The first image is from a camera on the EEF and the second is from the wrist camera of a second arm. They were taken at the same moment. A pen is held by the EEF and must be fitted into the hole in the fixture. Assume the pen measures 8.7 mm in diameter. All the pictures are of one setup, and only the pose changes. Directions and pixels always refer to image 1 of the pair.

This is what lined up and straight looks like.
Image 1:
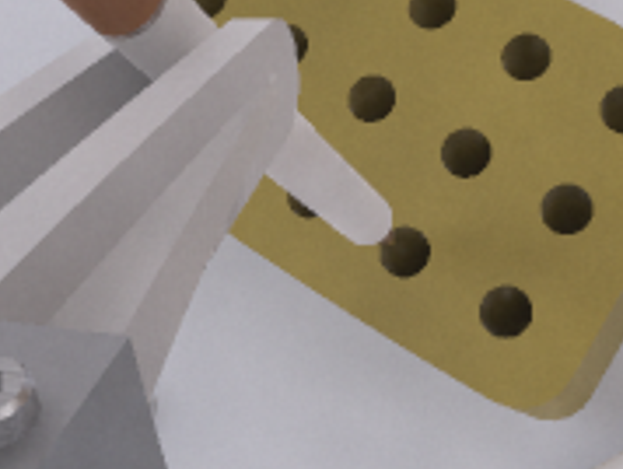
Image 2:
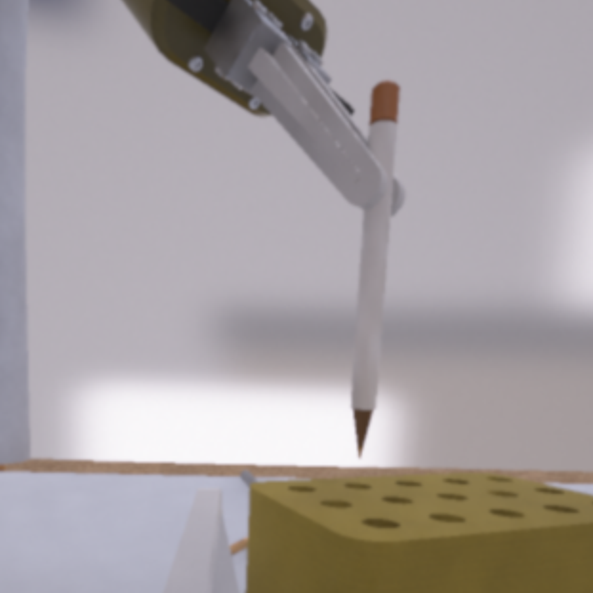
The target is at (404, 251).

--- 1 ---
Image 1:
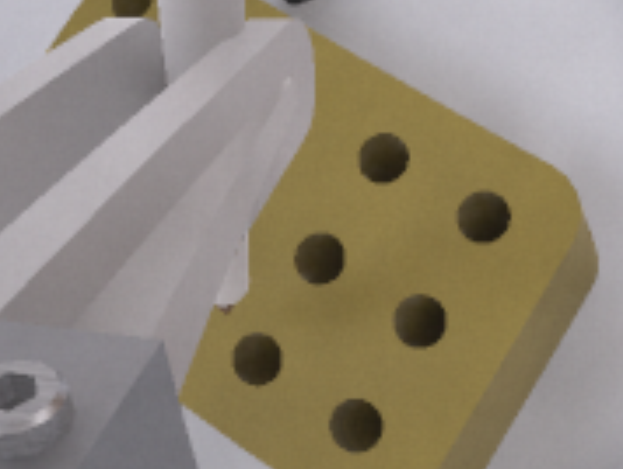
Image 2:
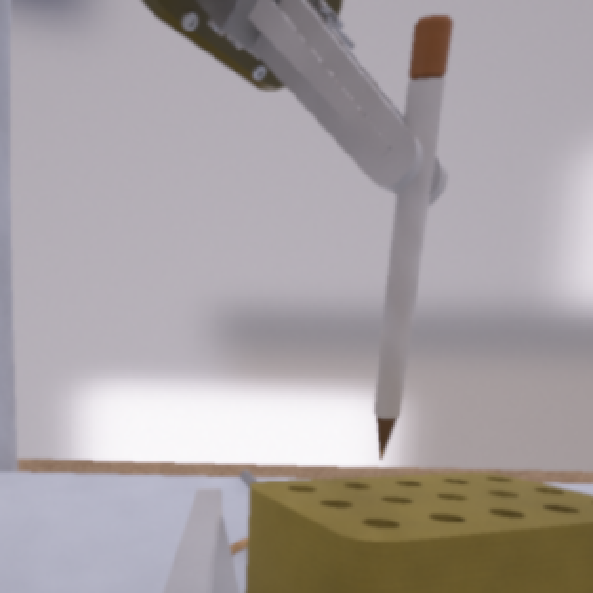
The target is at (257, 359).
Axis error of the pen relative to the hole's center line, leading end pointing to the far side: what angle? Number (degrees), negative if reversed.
16
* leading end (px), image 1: (226, 312)

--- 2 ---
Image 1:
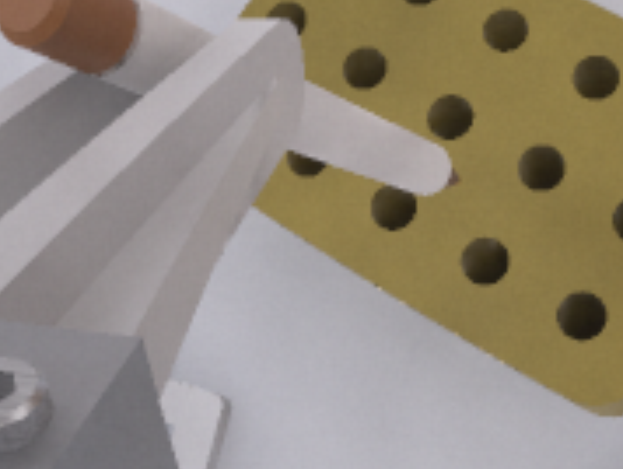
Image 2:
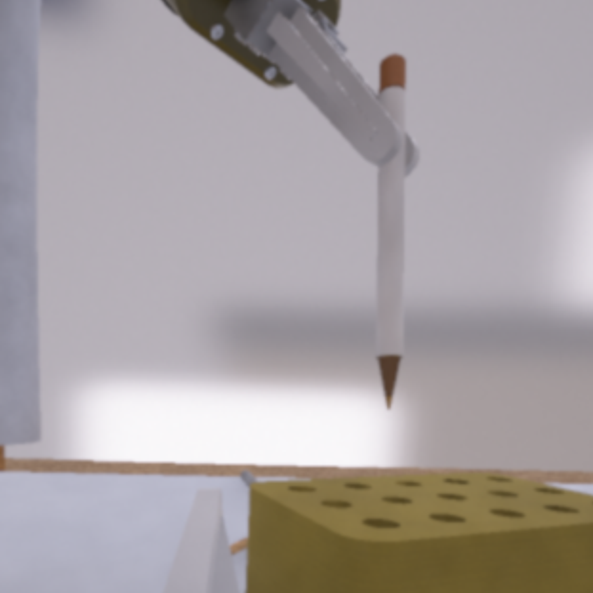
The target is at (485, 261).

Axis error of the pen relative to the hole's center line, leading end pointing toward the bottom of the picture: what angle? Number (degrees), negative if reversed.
-7
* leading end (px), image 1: (459, 182)

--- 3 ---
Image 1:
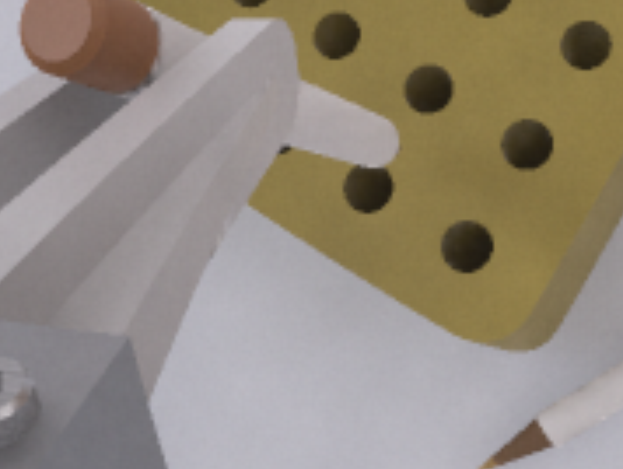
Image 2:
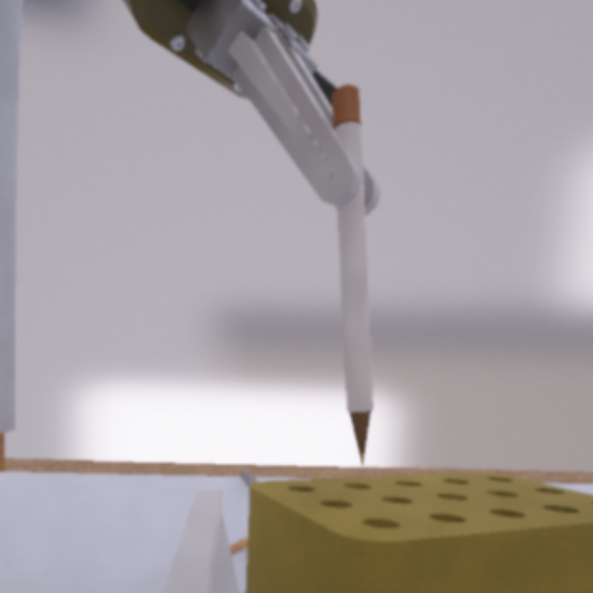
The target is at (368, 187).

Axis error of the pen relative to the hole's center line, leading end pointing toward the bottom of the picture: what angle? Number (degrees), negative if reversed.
-7
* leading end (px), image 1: (399, 150)
